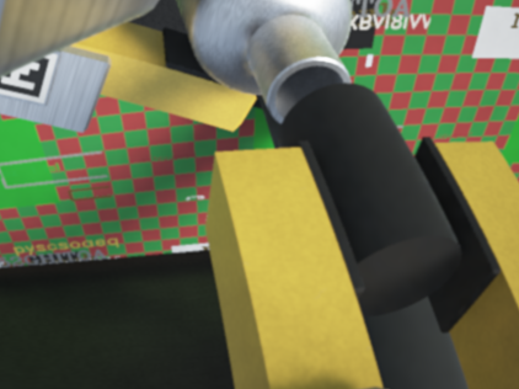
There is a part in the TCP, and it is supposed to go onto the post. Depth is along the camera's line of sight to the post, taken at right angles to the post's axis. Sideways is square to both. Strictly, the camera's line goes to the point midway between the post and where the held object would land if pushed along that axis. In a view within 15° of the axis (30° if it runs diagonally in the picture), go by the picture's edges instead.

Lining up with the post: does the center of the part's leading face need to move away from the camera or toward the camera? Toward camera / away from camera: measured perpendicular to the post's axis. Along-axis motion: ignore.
Away

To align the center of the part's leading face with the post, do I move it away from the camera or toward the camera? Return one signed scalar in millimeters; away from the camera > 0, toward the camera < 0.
+1.3
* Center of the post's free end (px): (310, 95)
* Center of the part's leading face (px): (332, 128)
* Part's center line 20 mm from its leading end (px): (372, 215)
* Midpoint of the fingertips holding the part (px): (353, 175)
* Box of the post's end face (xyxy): [267, 58, 351, 129]
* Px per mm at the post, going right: 5.0
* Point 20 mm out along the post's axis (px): (346, 170)
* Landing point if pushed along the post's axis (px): (312, 89)
